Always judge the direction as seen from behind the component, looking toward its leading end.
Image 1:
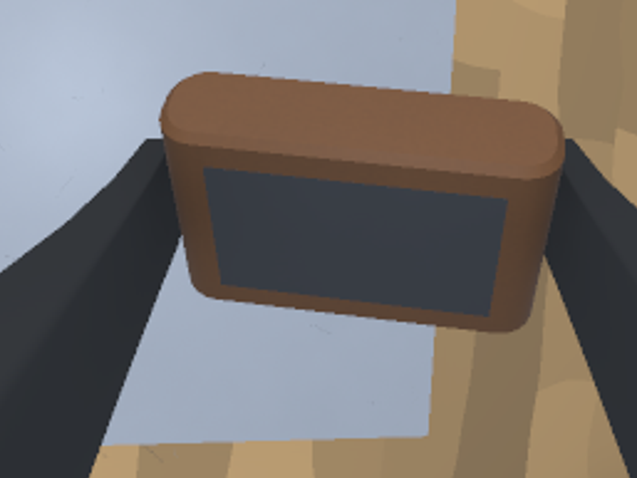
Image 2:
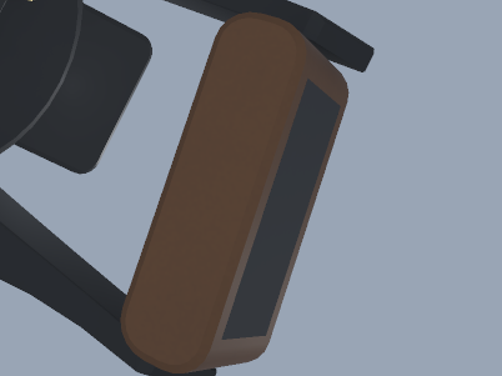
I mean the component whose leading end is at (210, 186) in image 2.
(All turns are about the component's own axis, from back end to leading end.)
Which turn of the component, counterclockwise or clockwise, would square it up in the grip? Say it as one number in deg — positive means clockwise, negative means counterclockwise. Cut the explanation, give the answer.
-8

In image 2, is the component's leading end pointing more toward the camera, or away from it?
toward
